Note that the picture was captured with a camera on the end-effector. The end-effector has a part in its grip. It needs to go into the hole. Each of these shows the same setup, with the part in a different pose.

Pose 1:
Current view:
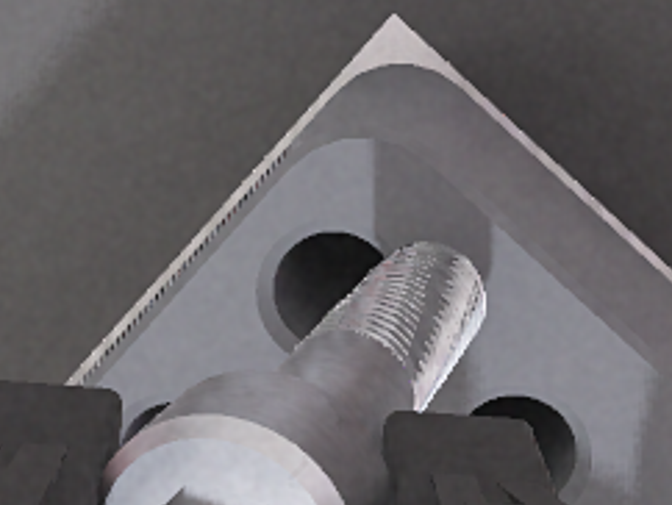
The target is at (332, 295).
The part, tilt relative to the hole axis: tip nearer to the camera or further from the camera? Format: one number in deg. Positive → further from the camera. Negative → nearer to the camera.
-3
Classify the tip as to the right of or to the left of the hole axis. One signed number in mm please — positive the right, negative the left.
9.3
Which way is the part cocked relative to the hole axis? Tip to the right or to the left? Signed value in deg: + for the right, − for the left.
8
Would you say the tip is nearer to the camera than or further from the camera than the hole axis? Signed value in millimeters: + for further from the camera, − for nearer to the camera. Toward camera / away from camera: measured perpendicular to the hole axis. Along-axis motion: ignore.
-3.8
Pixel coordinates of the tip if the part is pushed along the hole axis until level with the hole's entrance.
(430, 291)

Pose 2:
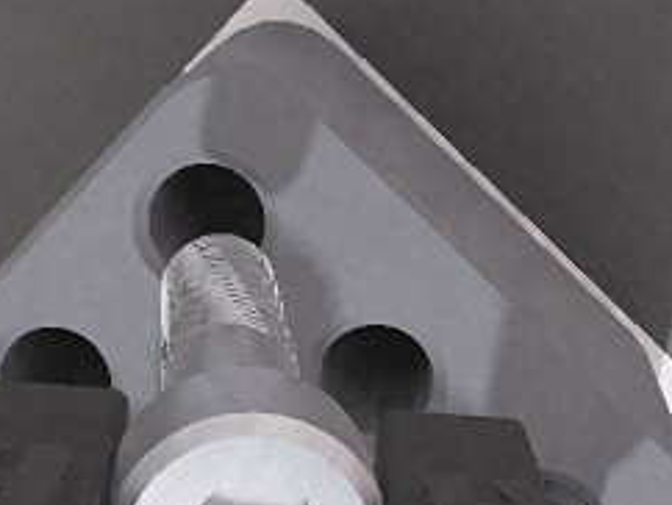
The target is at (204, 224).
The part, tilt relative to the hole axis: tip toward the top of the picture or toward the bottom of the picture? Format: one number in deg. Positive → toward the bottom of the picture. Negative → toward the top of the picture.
-1
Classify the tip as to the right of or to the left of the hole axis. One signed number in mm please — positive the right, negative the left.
3.2
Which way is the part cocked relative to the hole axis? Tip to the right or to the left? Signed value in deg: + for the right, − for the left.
-9
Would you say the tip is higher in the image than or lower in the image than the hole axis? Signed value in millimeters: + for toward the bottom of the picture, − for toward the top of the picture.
4.0
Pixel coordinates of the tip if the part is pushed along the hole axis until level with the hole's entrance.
(234, 261)

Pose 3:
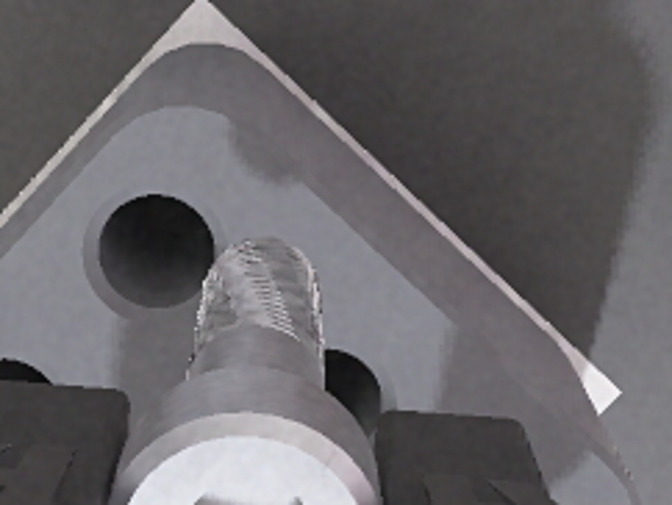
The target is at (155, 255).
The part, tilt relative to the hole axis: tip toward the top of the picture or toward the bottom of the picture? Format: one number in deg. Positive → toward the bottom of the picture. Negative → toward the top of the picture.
0
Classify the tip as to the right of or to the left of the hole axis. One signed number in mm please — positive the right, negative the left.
12.0
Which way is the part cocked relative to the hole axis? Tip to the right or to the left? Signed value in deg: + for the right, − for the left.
0
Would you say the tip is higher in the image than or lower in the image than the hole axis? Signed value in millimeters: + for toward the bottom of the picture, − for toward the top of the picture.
0.5
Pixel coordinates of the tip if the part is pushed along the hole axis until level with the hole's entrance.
(265, 259)

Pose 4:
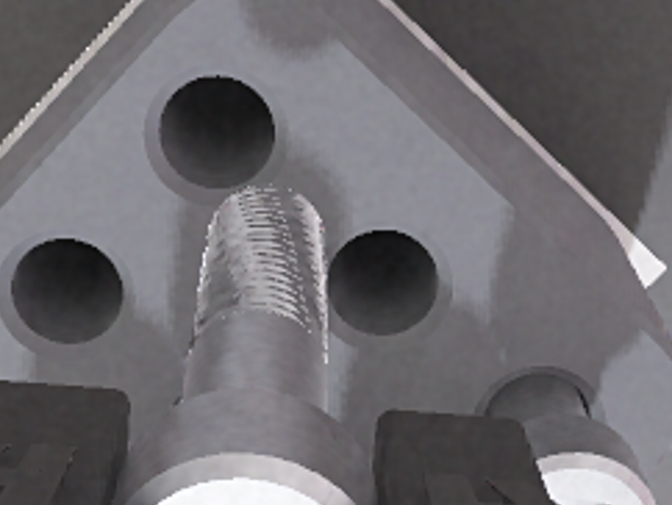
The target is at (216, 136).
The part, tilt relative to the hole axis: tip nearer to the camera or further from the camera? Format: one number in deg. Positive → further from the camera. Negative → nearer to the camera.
-2
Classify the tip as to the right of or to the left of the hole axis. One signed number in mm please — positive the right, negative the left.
6.7
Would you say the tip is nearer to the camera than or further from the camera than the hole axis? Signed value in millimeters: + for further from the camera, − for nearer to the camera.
4.4
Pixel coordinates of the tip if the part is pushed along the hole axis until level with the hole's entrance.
(271, 183)

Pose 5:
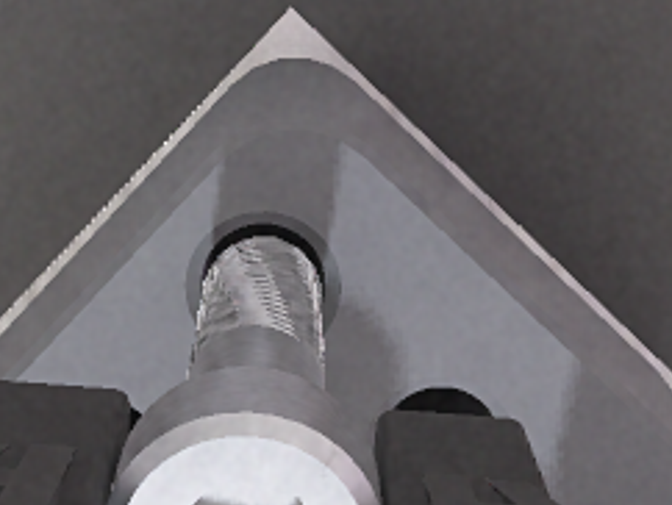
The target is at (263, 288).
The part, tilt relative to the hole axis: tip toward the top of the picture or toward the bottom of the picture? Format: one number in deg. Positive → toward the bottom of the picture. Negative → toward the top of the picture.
0
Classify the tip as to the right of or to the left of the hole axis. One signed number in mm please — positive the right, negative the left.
0.0
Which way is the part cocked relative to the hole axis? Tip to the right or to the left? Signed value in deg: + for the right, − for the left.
0
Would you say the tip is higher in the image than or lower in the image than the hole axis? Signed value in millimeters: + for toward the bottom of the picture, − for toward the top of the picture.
0.0
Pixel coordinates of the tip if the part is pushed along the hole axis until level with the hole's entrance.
(263, 288)

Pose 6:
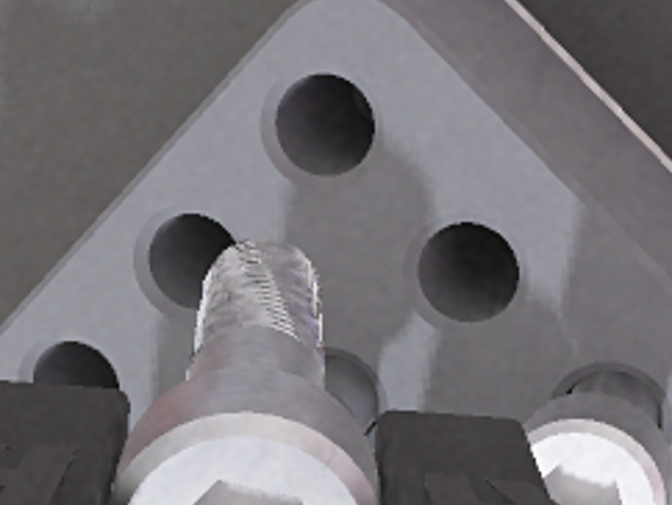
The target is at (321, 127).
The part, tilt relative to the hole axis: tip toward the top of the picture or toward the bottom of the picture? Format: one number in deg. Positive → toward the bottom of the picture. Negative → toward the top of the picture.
0
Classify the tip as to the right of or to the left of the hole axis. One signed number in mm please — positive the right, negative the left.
6.0
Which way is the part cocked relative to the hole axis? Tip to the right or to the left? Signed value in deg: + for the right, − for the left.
-17
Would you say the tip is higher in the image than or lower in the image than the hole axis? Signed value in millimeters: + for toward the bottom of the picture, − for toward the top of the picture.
9.9
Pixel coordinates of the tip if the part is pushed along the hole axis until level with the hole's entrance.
(367, 208)

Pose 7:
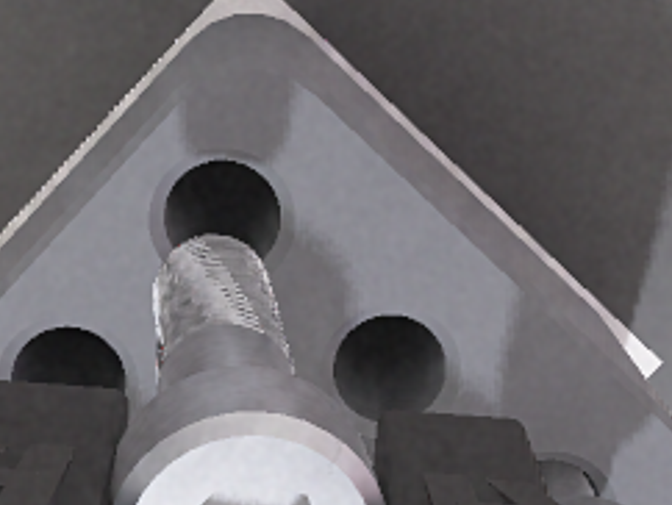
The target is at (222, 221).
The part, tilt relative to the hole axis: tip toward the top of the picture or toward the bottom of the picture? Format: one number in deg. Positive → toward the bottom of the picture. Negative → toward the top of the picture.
0
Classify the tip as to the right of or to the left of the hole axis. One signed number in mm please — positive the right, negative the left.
-0.8
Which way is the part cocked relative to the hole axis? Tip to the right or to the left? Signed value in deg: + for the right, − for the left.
-3
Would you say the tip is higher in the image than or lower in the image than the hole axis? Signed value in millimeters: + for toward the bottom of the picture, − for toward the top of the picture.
3.9
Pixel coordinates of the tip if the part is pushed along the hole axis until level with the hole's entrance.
(215, 256)

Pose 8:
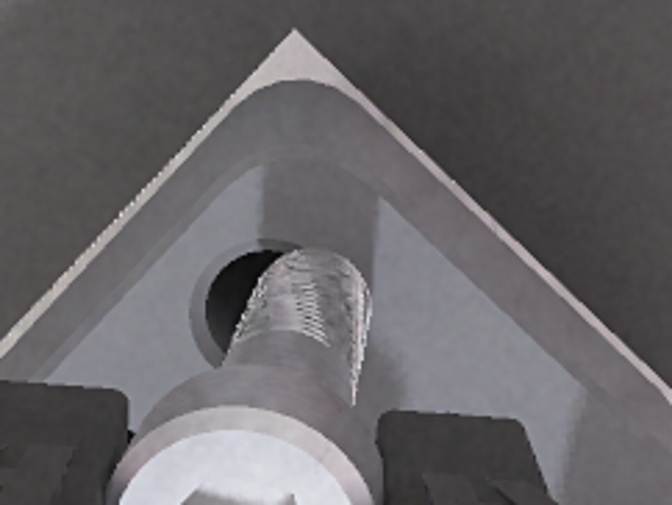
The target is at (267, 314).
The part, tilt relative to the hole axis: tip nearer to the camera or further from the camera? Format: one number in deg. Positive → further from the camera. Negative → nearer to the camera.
1
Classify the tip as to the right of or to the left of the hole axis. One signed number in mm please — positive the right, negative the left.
4.7
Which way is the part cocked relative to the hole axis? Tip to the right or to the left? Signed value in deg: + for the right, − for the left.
5
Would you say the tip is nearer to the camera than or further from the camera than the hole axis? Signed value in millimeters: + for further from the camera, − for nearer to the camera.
-1.6
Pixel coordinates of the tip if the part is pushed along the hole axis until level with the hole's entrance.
(313, 300)
